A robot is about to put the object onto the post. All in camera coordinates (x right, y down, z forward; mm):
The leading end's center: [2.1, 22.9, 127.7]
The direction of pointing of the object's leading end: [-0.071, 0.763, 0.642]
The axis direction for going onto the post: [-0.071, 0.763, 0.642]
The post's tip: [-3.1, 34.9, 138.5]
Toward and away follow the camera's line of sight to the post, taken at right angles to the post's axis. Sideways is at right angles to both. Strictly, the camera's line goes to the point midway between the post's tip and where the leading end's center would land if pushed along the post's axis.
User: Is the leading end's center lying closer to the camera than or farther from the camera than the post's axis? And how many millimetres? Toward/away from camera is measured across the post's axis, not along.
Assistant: 0 mm

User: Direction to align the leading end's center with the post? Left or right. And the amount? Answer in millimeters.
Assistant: left, 4 mm

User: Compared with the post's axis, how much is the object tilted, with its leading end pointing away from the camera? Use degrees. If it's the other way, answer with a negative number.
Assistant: 0
